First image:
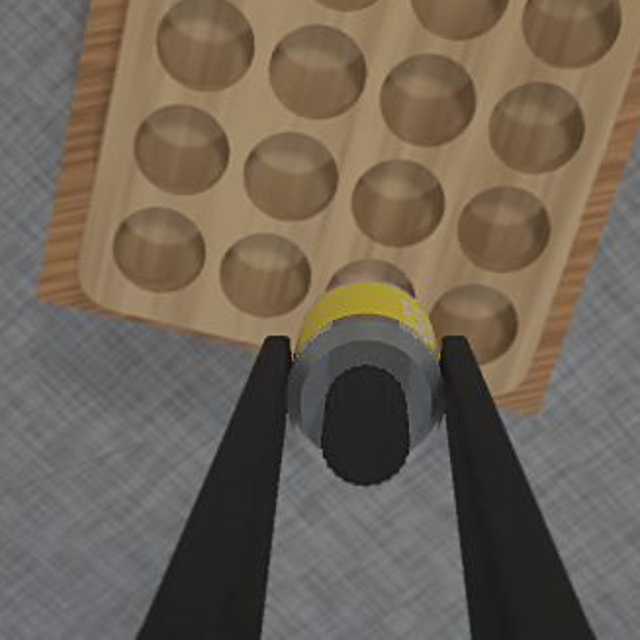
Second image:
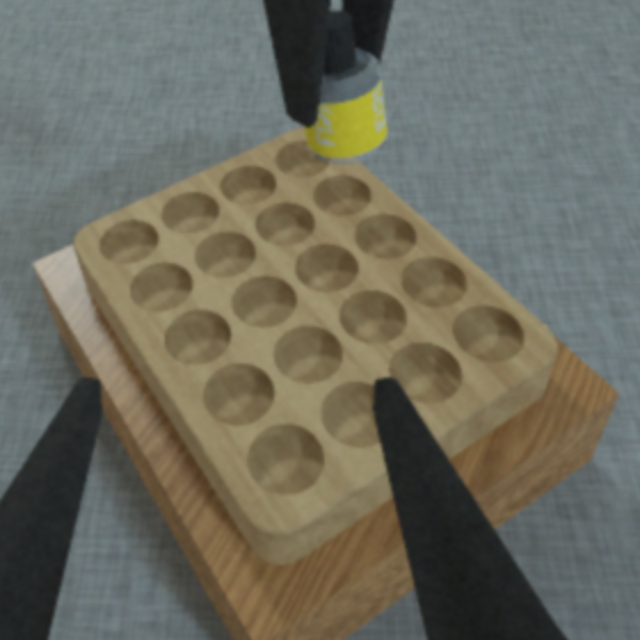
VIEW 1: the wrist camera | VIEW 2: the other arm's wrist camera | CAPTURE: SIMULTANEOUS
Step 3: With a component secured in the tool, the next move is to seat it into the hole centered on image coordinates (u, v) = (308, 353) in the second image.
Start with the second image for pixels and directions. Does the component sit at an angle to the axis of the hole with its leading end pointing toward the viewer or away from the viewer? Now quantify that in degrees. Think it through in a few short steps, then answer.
If it were straight, the component would be seen about 49° from end-on
It's seen about 56° from end-on
Its rear end leans 56 - 49 = 7° away from the viewer, so its leading end points toward the viewer
So: 7° toward

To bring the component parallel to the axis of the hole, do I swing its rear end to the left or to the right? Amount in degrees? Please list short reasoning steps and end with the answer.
Leading end at [348, 145]
30 mm back along its center line: [332, 46]
If it were straight, that would be at [350, 51]
The difference has a component of 17.6 px to the left
At about 4.14 px/mm, that's 17.6 / 4.14 = 4.3 mm
Its rear end leans asin(4.3 / 30) = 8° that way, so its leading end points to the right
So: 8° right

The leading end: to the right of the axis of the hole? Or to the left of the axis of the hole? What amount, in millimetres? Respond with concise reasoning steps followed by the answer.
Leading end at [348, 145], hole at [308, 353]
Gap along the axis ≈ 76.1 mm
Pushed straight in, it lands at [344, 321]
Its miss has a component of 36.7 px to the right
Scale that way ≈ 3.11 px/mm
Offset = 36.7 / 3.11 = 11.8 mm
So: 11.8 mm right

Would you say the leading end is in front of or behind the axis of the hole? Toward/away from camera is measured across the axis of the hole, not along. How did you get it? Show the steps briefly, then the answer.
The second image: leading end at [348, 145], hole at [308, 353]
The first image: leading end at [366, 341], hole at [290, 177]
Let g be the gap along the axis, d the offset away from the second image's camera, and s the offset to the right in the second image
s ≈ 11.8 mm
In the second image it looks 54.0 mm out along the axis: 0.57 g + 0.82 d - 0.03 s = 54.0
In the first image it looks 22.5 mm out along the axis: 0.34 g - 0.75 d + 0.57 s = 22.5
Solving: g = 76.0 mm, d = 13.4 mm
So: behind
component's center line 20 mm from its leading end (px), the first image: [366, 389]
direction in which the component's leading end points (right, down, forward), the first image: [0.00, -0.09, 1.00]
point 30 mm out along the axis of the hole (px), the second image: [306, 293]
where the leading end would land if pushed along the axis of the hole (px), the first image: [366, 180]
